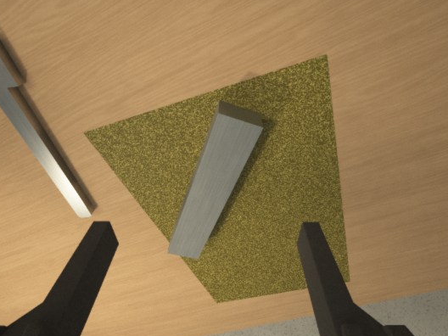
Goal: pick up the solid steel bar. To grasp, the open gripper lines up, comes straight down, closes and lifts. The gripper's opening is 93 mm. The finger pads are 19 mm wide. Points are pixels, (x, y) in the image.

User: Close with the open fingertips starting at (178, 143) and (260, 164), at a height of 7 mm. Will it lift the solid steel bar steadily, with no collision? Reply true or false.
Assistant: false
